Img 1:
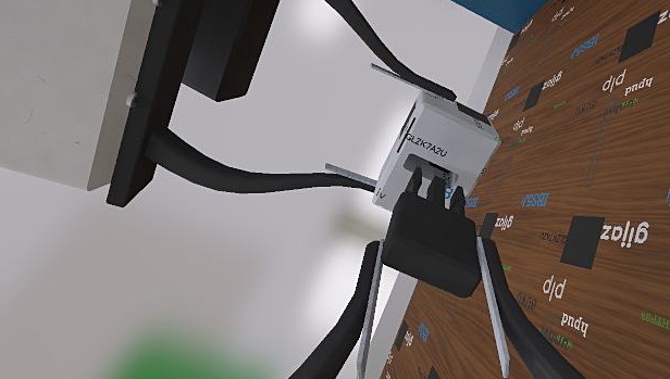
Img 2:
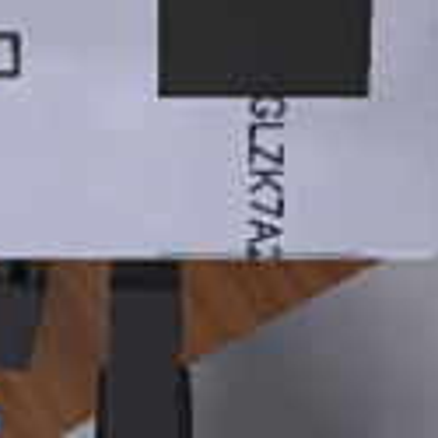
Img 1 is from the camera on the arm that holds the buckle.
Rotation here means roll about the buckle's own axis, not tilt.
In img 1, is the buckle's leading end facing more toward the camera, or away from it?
Away
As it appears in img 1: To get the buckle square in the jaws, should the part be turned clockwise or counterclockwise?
Counterclockwise
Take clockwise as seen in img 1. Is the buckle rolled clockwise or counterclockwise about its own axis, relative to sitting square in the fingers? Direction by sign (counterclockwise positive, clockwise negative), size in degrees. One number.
-27
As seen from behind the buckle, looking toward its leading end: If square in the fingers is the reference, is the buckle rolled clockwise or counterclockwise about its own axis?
Clockwise
